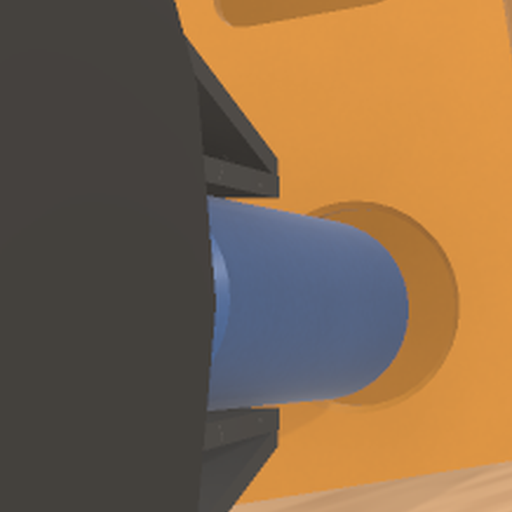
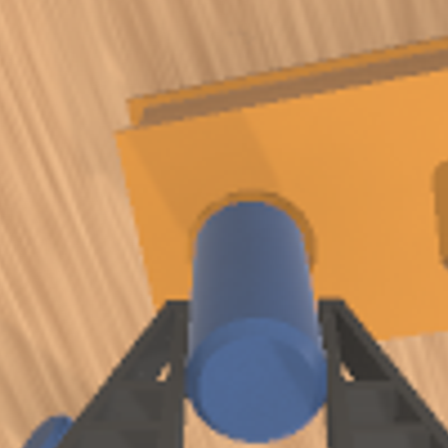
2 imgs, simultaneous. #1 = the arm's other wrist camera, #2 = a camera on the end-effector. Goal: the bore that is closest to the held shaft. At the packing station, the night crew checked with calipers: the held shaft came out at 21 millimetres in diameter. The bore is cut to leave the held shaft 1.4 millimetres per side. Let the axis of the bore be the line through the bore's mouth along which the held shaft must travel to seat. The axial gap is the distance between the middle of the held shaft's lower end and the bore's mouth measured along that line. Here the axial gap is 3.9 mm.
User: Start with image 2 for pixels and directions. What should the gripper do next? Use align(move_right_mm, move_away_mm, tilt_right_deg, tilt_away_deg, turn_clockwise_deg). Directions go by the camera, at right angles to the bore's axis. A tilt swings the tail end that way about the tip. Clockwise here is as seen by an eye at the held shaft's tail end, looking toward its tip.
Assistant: align(0.4, 2.1, 0, 0, 0)
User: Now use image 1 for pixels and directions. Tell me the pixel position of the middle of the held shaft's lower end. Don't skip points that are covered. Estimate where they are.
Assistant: (326, 310)
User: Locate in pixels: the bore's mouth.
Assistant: (355, 307)
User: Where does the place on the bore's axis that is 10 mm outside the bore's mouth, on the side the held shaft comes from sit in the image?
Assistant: (325, 306)
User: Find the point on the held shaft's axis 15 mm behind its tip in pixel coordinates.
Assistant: (278, 307)
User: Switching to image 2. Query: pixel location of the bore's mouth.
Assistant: (250, 252)
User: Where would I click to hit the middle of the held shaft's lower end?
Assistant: (248, 249)
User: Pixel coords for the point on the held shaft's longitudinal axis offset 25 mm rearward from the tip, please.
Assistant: (252, 303)
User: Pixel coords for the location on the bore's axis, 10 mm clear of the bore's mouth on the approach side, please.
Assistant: (251, 271)
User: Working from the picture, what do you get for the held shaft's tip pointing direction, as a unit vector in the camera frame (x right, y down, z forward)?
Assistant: [0.08, -0.42, 0.90]
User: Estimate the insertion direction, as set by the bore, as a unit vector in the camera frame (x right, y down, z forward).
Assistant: [0.08, -0.42, 0.90]
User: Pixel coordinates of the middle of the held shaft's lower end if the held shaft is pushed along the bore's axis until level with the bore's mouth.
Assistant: (248, 242)
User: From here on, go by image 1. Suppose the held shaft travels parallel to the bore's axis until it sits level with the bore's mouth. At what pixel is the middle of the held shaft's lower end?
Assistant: (338, 310)
